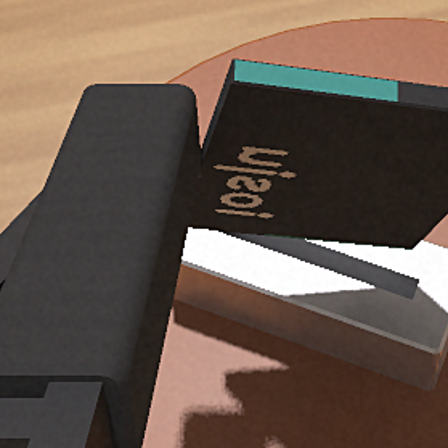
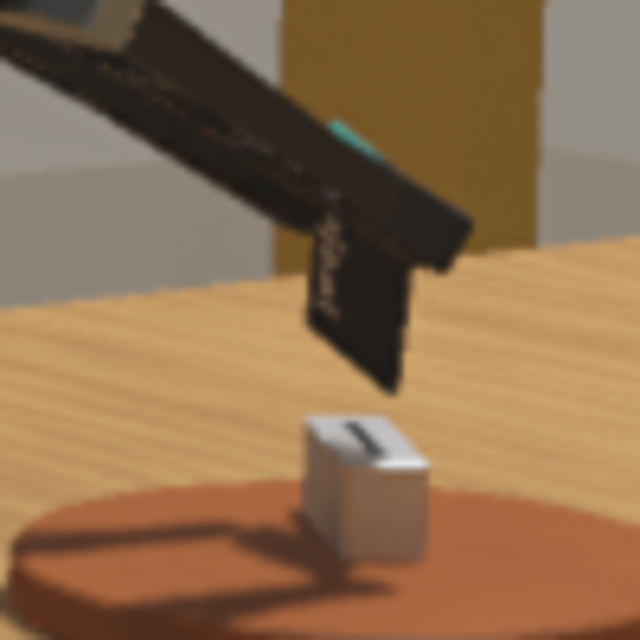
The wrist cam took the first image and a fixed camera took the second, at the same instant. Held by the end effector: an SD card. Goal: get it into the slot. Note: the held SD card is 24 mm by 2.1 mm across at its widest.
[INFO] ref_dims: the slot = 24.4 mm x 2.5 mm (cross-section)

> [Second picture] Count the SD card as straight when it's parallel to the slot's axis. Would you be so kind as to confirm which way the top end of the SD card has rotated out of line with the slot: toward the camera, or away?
Toward
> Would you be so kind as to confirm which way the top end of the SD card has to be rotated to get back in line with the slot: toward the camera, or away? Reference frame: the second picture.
Away
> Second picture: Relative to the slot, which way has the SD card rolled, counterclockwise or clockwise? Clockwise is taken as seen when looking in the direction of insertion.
counterclockwise
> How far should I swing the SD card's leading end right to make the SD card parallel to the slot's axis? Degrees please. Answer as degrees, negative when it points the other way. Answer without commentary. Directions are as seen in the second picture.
4.1
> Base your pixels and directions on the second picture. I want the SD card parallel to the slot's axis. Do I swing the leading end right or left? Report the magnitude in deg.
4.1° right
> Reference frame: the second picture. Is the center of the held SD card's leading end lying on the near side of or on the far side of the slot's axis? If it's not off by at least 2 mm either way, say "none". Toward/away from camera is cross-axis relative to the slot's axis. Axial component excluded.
none
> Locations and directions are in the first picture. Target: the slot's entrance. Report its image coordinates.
x=312, y=253
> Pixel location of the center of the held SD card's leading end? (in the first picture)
x=298, y=229
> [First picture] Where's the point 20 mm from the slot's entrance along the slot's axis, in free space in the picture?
x=304, y=169
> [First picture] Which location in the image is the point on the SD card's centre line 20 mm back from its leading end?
x=348, y=152
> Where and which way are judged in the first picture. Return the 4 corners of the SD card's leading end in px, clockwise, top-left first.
x=180, y=207, x=412, y=231, x=412, y=250, x=178, y=227
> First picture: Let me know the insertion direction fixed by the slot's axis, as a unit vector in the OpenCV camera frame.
[0.00, 0.47, 0.88]
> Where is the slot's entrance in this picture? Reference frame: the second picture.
x=365, y=439
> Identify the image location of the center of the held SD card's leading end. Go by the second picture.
x=350, y=360
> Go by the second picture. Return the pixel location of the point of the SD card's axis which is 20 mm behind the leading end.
x=365, y=233
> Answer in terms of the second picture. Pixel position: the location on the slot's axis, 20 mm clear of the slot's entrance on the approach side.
x=370, y=302
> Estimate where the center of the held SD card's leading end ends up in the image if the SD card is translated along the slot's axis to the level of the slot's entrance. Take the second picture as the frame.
x=348, y=439
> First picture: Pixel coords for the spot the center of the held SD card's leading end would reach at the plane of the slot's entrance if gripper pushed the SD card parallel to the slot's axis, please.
x=303, y=273
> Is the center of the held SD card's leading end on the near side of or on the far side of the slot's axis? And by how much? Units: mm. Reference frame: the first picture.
2 mm to the near side
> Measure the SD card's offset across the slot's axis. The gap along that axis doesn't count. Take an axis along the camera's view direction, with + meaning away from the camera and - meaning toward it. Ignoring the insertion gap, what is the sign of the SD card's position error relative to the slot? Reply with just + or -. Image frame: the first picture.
-
